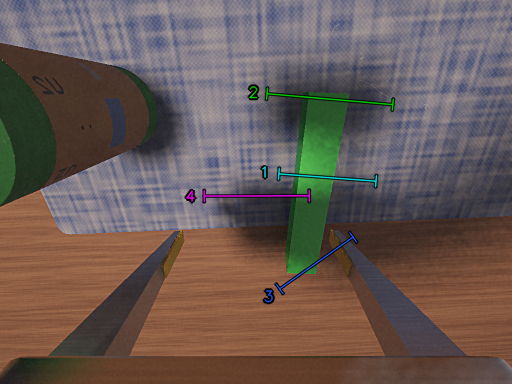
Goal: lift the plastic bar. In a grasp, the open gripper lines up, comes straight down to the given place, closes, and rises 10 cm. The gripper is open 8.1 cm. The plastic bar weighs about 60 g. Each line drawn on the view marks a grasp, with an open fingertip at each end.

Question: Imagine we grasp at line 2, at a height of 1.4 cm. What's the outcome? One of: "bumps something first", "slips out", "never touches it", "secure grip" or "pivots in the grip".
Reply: secure grip
